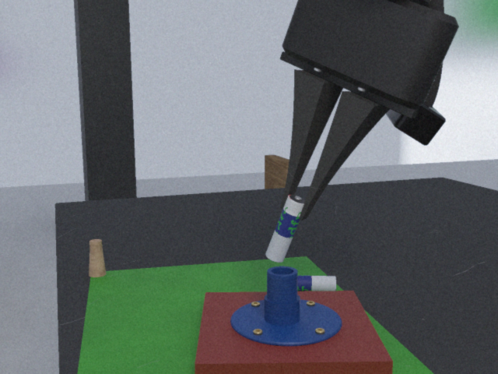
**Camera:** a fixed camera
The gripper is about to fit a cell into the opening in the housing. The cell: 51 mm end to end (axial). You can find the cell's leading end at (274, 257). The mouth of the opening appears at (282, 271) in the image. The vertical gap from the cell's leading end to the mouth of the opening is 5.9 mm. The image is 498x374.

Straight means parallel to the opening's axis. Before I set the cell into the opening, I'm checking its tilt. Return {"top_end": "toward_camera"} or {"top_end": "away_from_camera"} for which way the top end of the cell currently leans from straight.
{"top_end": "toward_camera"}

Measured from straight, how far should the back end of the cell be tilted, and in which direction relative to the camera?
10°, away from the camera

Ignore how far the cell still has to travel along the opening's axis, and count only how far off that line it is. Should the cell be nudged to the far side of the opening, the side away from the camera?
No

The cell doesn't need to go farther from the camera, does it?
No, it doesn't.

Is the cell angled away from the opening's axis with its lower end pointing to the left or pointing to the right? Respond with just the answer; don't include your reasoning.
Left

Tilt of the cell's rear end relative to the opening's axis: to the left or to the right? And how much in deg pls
Right, 19 deg
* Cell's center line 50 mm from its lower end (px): (297, 199)
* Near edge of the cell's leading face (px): (273, 261)
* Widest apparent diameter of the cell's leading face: 19 px
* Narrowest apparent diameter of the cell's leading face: 8 px
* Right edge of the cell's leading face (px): (283, 260)
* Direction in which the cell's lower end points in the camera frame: [-0.32, 0.88, 0.35]
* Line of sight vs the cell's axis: 64 deg
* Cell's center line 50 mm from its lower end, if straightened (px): (274, 191)
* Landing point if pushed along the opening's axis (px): (274, 265)
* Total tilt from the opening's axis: 22 deg
